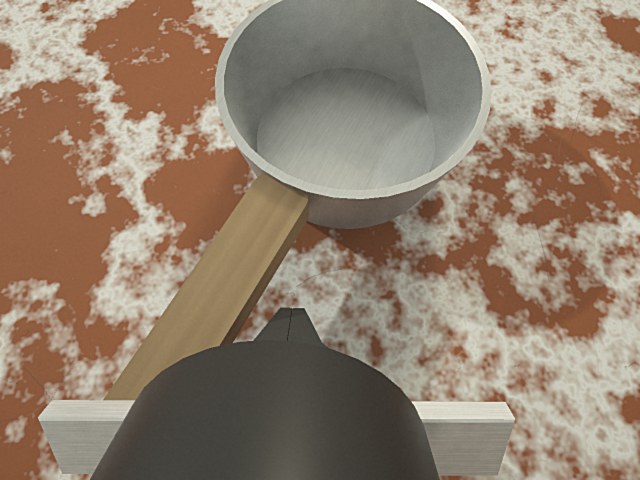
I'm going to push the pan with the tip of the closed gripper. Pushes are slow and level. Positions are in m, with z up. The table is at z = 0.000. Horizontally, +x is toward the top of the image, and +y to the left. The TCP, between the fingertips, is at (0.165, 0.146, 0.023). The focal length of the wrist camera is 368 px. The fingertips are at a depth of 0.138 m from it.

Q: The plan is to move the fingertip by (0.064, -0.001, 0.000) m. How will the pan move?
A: It slides, and turns clockwise by about 15° (seen from above).

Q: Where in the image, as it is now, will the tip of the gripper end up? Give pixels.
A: (298, 171)

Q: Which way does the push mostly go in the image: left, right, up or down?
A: up

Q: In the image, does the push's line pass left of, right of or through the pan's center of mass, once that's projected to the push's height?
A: Left of it

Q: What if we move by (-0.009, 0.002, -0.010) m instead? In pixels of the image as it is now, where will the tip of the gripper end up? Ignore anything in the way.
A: (287, 346)

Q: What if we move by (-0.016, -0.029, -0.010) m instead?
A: (367, 366)

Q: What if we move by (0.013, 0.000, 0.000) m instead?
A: (292, 285)

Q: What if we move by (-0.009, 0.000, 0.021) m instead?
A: (287, 338)

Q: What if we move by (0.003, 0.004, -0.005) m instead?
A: (282, 314)

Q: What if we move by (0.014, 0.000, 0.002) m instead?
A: (293, 282)
